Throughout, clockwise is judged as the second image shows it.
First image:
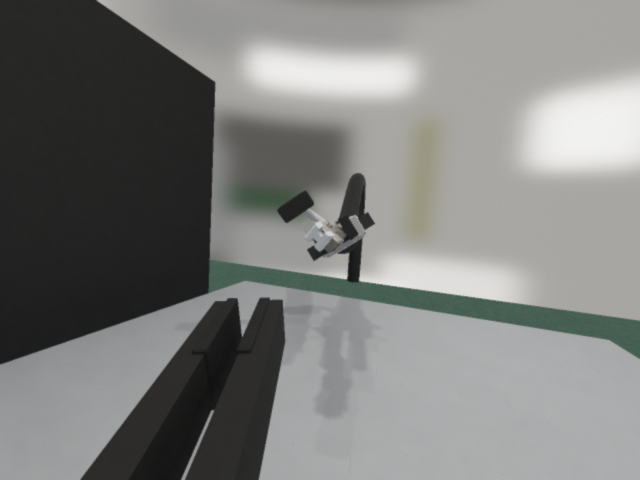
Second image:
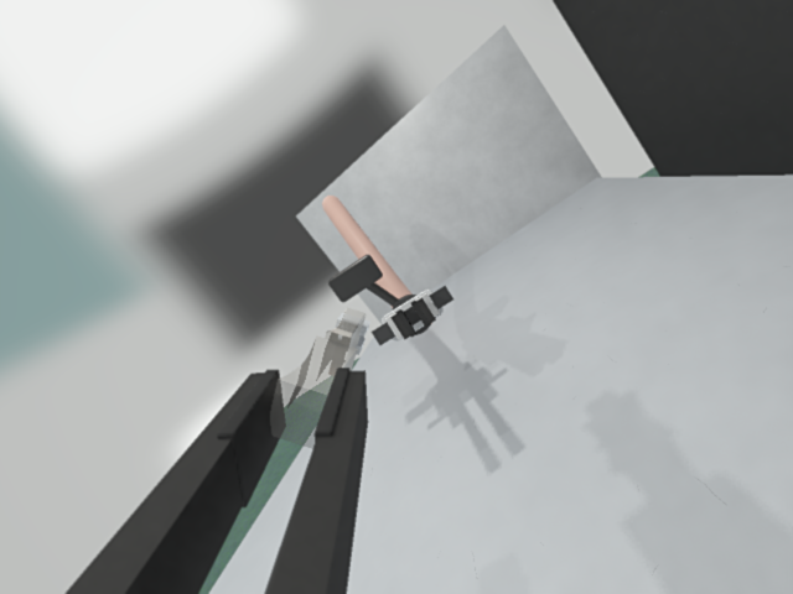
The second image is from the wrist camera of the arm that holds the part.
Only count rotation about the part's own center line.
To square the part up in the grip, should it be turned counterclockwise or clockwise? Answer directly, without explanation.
counterclockwise

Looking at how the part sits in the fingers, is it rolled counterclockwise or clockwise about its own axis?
clockwise
